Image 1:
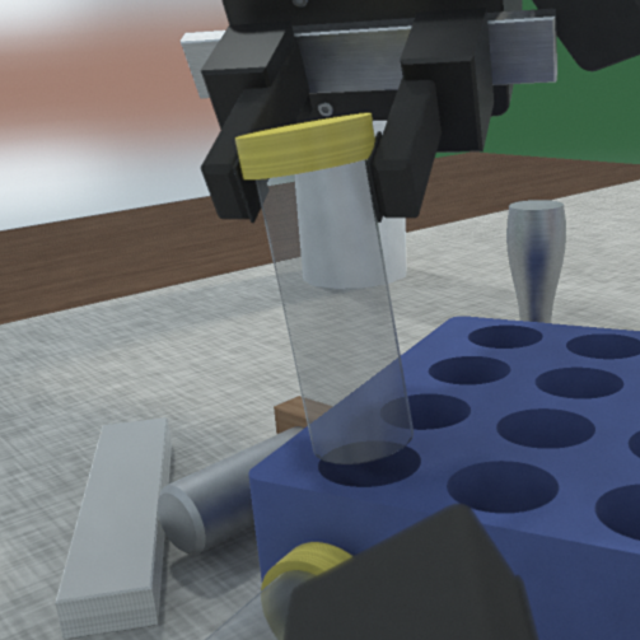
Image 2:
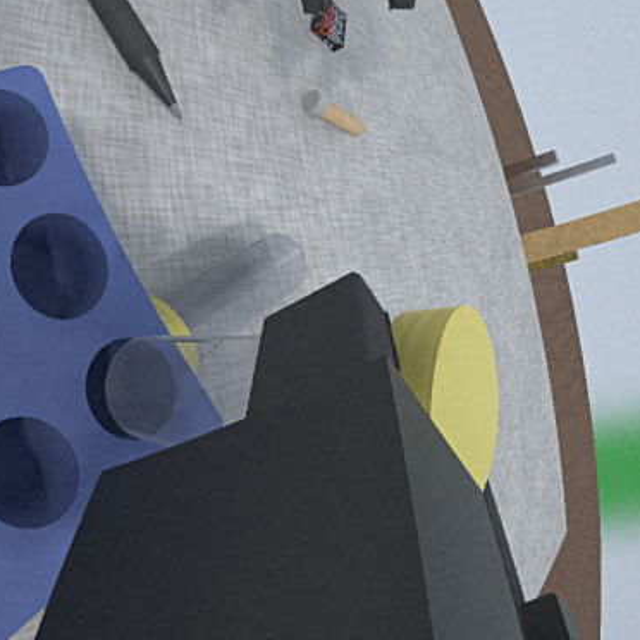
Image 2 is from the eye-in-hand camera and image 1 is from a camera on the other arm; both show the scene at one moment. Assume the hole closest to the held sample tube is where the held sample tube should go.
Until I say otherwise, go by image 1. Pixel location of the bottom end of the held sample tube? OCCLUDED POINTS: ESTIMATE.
(363, 443)

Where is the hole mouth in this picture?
(369, 462)

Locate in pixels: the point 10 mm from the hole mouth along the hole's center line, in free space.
(367, 430)

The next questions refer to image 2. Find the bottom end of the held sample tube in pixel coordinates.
(148, 387)

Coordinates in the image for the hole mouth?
(132, 388)

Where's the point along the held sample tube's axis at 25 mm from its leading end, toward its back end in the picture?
(207, 395)

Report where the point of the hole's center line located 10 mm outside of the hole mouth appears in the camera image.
(149, 389)

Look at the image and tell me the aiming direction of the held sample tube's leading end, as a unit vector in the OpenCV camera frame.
[-0.81, 0.17, 0.56]

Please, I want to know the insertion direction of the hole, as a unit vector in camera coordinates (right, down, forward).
[-0.76, 0.27, 0.60]

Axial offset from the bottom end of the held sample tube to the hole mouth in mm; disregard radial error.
7 mm

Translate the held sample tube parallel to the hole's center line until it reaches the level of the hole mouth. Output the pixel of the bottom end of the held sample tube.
(137, 387)

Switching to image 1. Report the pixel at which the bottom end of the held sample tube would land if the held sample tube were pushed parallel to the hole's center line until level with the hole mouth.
(365, 464)

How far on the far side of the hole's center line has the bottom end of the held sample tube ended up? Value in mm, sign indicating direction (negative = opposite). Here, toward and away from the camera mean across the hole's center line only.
-1

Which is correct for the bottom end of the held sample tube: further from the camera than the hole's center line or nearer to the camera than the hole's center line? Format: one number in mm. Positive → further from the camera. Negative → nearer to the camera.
-1

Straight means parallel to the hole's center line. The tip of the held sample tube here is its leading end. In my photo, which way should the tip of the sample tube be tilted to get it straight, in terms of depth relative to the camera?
Away from the camera

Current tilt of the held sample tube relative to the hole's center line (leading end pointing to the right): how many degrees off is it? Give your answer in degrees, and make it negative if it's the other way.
6

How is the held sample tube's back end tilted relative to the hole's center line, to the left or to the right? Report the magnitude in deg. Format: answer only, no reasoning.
6° left

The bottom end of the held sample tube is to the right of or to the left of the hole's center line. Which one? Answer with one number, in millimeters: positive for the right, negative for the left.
-1

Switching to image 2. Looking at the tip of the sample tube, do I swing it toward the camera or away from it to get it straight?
Away
